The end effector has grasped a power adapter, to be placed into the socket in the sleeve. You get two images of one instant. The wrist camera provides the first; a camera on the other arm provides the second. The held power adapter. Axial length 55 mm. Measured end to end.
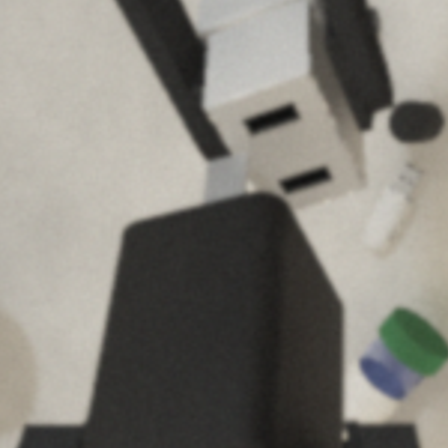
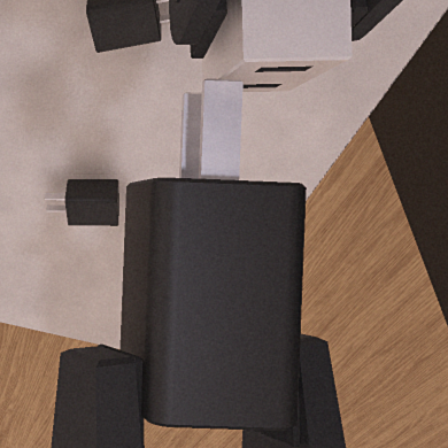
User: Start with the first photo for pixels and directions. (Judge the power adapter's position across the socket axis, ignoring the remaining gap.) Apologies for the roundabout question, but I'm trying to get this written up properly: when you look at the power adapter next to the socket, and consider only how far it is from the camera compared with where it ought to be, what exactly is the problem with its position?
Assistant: It's too far from the camera
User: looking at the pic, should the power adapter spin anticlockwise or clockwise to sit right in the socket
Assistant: anticlockwise
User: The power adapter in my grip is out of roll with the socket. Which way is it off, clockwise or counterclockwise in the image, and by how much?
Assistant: Clockwise, by 2°.
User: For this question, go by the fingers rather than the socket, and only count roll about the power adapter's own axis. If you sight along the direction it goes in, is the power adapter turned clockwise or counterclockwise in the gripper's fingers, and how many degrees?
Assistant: Counterclockwise, 21 degrees
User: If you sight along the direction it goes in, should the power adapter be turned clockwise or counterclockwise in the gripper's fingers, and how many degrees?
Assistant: Clockwise, 21 degrees
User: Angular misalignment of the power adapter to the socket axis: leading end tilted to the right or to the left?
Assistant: right
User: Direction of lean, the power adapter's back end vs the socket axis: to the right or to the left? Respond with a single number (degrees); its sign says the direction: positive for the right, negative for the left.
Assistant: -2
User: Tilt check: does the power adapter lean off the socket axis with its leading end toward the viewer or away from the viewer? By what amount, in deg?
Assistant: toward, 3 degrees
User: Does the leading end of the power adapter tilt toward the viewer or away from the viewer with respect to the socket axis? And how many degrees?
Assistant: toward, 3 degrees
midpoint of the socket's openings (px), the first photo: x=289, y=150
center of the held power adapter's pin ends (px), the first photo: x=246, y=187
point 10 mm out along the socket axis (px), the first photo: x=289, y=197
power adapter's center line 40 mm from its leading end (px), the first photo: x=225, y=409
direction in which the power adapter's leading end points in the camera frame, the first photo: [0.03, -0.80, 0.60]
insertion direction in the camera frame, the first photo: [-0.01, -0.77, 0.63]
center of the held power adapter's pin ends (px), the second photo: x=210, y=86
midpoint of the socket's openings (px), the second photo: x=269, y=78
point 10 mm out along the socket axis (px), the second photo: x=270, y=137
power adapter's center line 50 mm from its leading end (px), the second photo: x=199, y=372
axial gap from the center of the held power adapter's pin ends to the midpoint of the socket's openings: 0 mm
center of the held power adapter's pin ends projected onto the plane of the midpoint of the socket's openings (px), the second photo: x=210, y=83
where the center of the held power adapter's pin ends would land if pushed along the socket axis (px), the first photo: x=246, y=185
